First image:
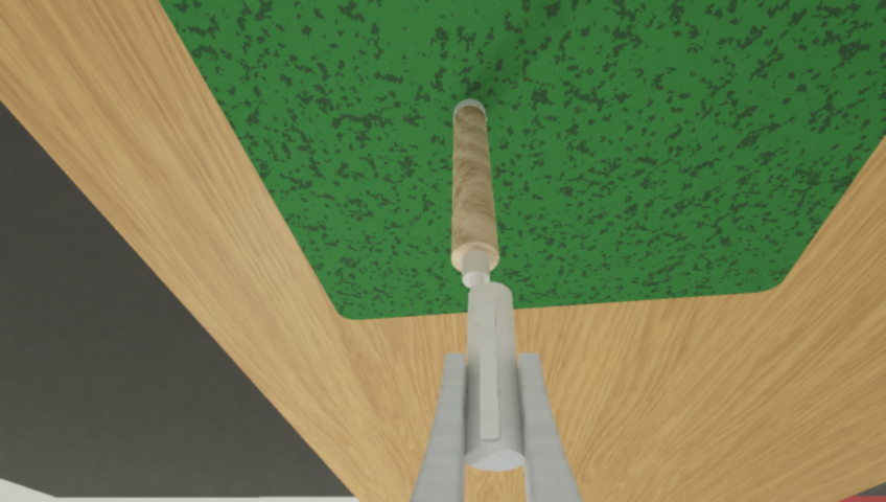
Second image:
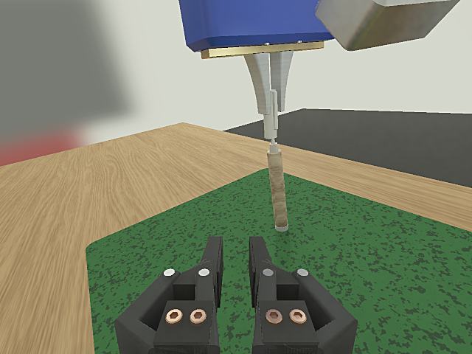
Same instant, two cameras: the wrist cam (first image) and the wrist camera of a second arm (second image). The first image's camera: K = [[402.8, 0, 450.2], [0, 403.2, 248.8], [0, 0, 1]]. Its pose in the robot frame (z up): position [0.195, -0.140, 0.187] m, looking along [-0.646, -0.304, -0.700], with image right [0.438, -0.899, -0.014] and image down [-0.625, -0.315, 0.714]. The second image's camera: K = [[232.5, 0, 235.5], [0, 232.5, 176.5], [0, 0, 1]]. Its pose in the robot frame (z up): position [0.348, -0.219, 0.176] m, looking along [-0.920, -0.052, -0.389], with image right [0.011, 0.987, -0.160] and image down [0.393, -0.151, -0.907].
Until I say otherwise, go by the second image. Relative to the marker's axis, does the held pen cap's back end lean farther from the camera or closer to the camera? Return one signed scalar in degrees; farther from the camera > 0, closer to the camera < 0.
-1
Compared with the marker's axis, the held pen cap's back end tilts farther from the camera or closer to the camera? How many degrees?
1° closer
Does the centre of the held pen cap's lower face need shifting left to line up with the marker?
No
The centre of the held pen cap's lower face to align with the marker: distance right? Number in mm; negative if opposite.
1.8
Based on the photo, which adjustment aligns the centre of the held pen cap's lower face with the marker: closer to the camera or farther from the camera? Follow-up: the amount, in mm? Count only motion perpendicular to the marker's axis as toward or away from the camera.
4.0 mm farther
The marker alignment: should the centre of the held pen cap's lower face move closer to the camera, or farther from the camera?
Farther
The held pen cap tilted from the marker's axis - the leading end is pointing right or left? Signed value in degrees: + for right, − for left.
-4
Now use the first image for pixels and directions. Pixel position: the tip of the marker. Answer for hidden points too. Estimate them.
(476, 294)
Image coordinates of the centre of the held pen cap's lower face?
(490, 295)
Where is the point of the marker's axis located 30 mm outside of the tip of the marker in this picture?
(480, 390)
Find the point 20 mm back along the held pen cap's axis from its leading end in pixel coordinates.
(491, 355)
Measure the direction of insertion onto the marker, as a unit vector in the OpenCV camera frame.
[0.01, -0.71, 0.70]
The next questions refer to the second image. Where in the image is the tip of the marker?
(272, 138)
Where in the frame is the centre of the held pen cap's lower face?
(270, 137)
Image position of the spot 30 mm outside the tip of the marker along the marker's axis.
(269, 108)
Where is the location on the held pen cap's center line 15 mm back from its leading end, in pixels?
(270, 122)
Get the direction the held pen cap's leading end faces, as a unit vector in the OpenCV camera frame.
[0.10, 0.90, 0.42]
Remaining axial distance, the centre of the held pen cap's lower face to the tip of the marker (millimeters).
2.4 mm
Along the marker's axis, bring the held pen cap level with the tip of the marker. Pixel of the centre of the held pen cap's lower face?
(271, 139)
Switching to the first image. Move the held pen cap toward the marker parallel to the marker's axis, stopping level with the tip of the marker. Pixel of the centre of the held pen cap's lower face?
(489, 289)
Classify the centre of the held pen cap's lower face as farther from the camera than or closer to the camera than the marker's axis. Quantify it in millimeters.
2.1 mm closer
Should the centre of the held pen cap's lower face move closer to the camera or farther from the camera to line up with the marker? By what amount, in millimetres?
2.1 mm farther
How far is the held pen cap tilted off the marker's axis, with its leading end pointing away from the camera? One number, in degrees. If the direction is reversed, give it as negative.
3
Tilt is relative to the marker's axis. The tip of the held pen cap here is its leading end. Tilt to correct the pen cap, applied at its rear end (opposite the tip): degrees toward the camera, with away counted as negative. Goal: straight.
-3°
